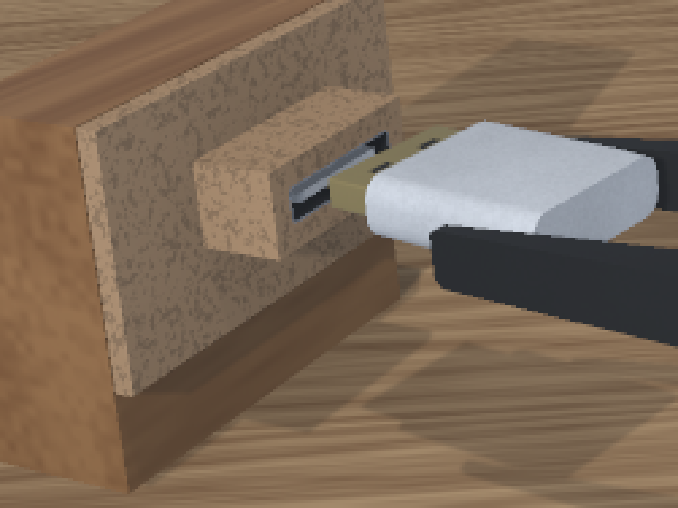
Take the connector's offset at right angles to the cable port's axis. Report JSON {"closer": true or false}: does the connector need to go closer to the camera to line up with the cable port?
{"closer": true}

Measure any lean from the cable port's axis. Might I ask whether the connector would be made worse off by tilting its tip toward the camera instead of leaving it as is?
No

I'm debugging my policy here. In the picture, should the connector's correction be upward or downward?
Downward

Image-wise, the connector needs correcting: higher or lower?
Lower

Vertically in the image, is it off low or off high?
High

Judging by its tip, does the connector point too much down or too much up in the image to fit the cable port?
up

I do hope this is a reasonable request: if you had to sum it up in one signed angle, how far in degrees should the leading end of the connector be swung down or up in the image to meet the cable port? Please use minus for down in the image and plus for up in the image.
-4°
